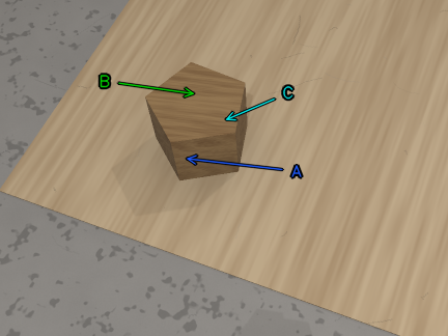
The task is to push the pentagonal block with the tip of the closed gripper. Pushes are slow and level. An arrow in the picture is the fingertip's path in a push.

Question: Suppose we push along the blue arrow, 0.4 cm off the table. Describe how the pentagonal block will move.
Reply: It slides, and turns clockwise by about 45° (seen from above).
